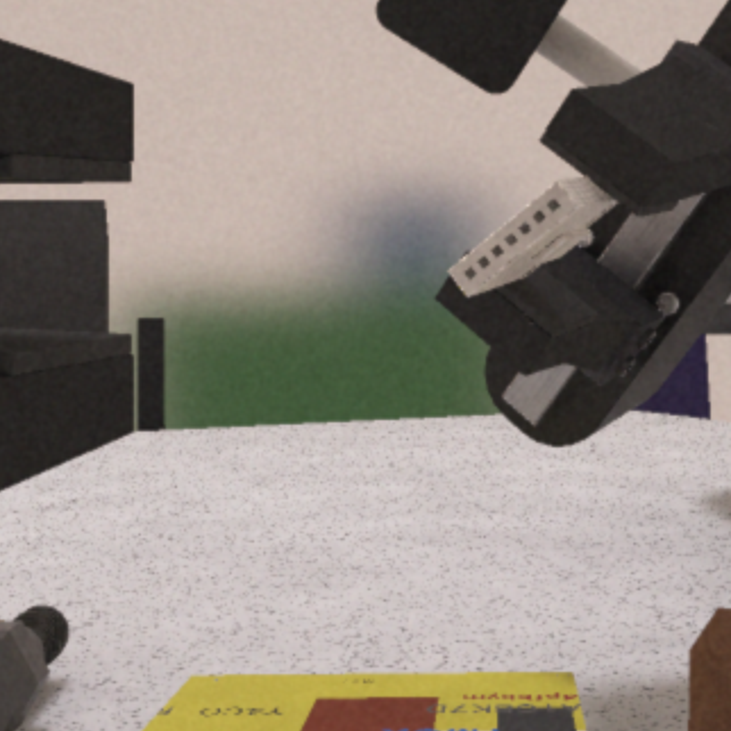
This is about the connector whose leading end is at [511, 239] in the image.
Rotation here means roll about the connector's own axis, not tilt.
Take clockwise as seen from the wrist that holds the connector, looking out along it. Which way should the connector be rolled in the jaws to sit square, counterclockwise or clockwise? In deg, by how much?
clockwise, 16°
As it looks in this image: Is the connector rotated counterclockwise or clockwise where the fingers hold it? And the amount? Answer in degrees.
clockwise, 16°
